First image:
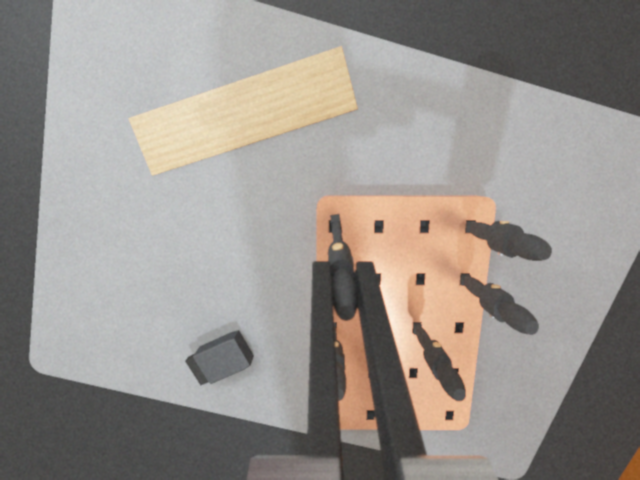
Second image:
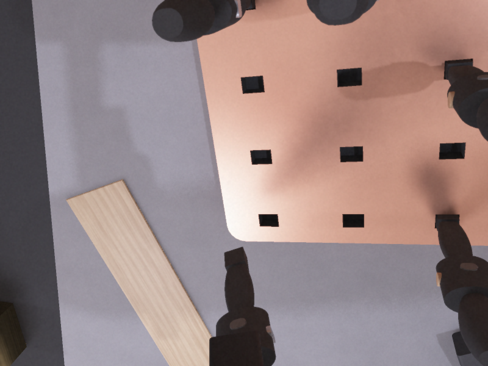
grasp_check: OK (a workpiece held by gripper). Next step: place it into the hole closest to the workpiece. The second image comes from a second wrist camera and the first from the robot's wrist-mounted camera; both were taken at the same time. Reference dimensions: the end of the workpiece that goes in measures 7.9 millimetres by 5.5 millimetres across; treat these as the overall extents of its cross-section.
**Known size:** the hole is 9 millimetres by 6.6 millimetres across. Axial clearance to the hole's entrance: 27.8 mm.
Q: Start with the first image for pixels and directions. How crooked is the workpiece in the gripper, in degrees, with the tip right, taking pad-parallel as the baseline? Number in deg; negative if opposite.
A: 0
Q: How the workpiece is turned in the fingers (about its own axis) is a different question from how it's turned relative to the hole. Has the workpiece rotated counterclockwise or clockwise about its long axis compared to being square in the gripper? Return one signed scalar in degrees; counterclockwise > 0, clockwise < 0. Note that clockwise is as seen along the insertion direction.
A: 11
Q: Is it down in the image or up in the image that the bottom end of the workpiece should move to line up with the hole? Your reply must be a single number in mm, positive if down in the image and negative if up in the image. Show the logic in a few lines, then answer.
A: Tip at (335, 220), hole at (333, 226)
Gap along the axis ≈ 27.8 mm
Pushed straight in, it lands at (333, 214)
Its miss has a component of 12.4 px up in the image
Scale that way ≈ 1.48 px/mm
Offset = 12.4 / 1.48 = 8.4 mm
=> 8.4
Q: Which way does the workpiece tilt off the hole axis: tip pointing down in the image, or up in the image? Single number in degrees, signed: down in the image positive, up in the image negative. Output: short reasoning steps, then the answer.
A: Tip at (335, 220)
50 mm back along its center line: (341, 268)
If it were straight, that would be at (341, 236)
The difference has a component of 33.3 px down in the image
At about 2.22 px/mm, that's 33.3 / 2.22 = 15.0 mm
Its rear end leans asin(15.0 / 50) = 17° that way, so its tip points up in the image
=> -17
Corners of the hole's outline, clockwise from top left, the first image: (328, 220), (338, 220), (338, 233), (328, 233)
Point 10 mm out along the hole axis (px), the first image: (334, 229)
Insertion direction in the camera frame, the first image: [0.00, -0.23, 0.97]
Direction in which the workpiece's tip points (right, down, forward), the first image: [0.00, -0.51, 0.86]
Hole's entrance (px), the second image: (268, 220)
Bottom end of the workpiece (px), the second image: (235, 254)
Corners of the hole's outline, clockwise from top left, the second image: (258, 214), (277, 214), (279, 226), (259, 226)
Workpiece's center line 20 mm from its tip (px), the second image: (238, 285)
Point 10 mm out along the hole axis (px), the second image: (264, 232)
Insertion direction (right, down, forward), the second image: [0.23, -0.43, 0.87]
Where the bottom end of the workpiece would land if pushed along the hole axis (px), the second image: (250, 219)
